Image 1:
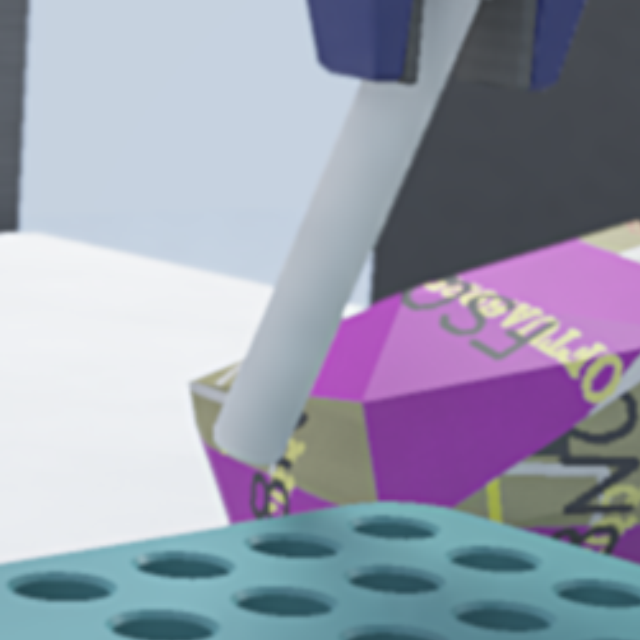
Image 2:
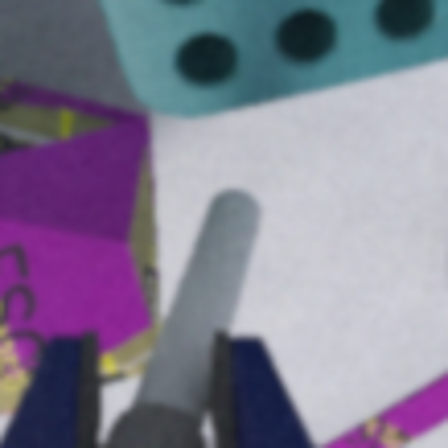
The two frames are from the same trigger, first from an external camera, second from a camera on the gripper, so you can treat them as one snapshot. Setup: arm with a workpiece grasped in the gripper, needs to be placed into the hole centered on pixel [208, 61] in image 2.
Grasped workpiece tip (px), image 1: (245, 449)
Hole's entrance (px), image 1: (394, 527)
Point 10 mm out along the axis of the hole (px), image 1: (401, 438)
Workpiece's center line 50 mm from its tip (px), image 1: (410, 63)
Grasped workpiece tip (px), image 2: (235, 210)
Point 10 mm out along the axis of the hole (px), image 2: (211, 101)
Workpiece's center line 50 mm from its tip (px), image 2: (177, 388)
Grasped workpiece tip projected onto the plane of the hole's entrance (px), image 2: (234, 198)
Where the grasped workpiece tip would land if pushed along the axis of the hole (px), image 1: (243, 473)
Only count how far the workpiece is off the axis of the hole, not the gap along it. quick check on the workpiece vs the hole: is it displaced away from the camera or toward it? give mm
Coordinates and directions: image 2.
away from the camera, 27 mm
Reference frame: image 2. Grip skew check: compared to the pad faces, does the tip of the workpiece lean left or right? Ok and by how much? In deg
Right, 11.8°
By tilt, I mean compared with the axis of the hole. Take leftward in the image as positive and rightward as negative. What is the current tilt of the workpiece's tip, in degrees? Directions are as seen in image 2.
-10.1°
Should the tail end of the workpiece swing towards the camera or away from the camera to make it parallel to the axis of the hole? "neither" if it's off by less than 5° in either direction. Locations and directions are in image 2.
Away
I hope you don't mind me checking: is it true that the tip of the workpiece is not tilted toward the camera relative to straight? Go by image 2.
Yes
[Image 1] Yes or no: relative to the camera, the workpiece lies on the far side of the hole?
Yes
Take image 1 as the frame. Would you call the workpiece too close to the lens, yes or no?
No
